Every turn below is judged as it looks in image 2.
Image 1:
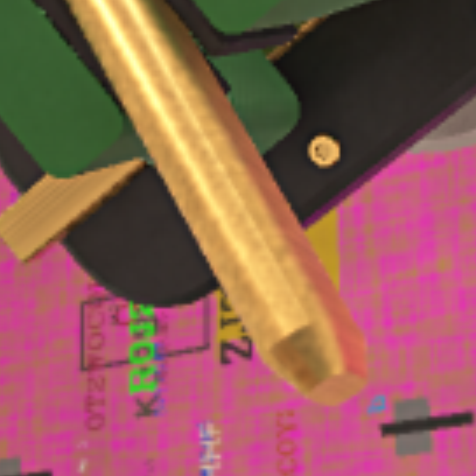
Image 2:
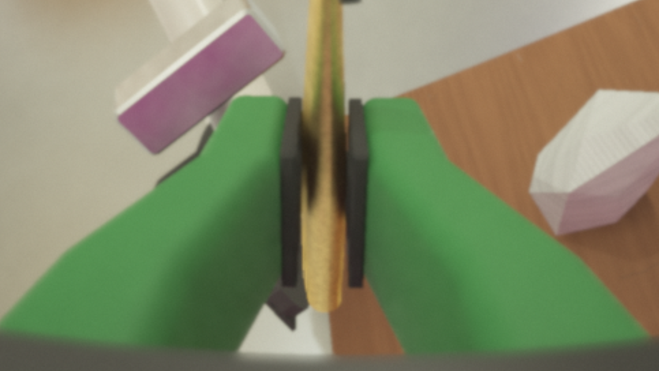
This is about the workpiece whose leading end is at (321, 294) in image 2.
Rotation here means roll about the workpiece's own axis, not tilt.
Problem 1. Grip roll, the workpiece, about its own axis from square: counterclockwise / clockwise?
counterclockwise
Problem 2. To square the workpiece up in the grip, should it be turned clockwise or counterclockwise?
clockwise
